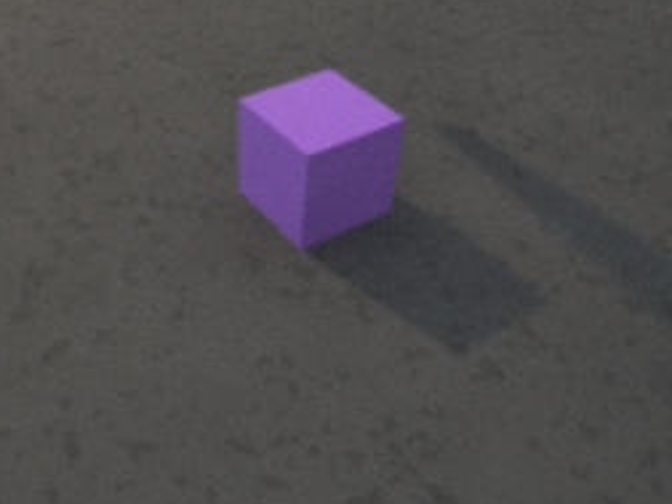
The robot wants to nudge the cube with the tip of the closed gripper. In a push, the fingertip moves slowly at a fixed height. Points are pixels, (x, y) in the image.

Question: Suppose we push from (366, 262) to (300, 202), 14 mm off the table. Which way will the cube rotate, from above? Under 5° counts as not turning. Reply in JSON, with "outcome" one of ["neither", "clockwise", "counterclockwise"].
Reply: {"outcome": "clockwise"}
